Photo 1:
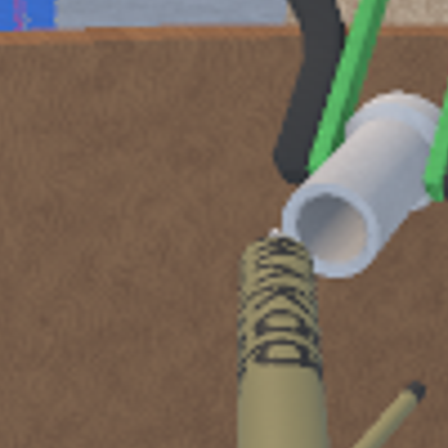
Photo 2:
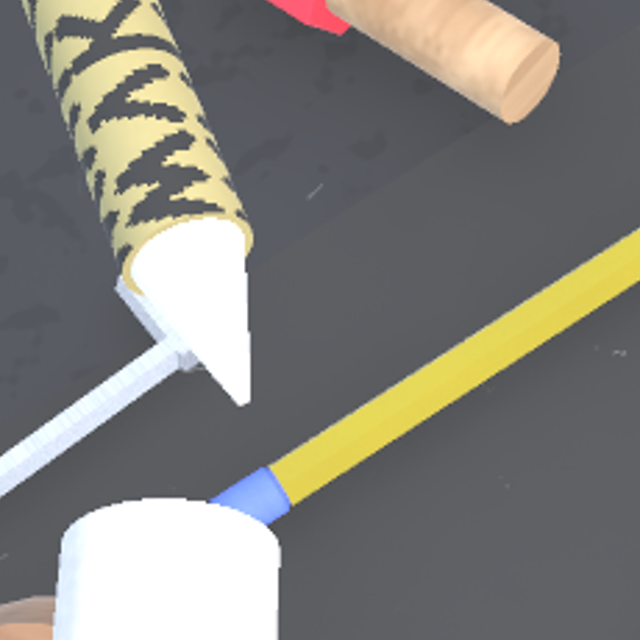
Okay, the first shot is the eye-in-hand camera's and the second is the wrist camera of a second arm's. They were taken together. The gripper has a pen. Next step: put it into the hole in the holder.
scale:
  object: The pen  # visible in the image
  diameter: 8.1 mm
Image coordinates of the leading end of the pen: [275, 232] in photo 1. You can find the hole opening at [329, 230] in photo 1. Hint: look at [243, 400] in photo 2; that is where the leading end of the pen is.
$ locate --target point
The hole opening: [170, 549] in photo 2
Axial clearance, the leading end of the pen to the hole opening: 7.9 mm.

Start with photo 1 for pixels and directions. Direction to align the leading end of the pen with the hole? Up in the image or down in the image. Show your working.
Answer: Leading end at [275, 232], hole at [329, 230]
Gap along the axis ≈ 7.9 mm
Pushed straight in, it lands at [298, 207]
Its miss has a component of 19.4 px up in the image
Scale that way ≈ 7.88 px/mm
Offset = 19.4 / 7.88 = 2.5 mm
=> down
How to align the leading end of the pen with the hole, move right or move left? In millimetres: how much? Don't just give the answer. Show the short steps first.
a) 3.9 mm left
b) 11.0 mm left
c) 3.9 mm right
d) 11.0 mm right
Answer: Leading end at [275, 232], hole at [329, 230]
Gap along the axis ≈ 7.9 mm
Pushed straight in, it lands at [298, 207]
Its miss has a component of 31.9 px left
Scale that way ≈ 8.27 px/mm
Offset = 31.9 / 8.27 = 3.9 mm
=> c
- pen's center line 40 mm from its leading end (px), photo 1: [281, 397]
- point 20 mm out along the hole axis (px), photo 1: [270, 299]
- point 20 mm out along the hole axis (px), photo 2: [190, 244]
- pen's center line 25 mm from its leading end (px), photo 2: [117, 72]
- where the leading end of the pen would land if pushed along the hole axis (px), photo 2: [237, 528]
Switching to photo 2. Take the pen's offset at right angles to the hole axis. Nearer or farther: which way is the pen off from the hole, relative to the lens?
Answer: Nearer
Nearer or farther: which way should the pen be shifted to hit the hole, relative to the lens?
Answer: Farther
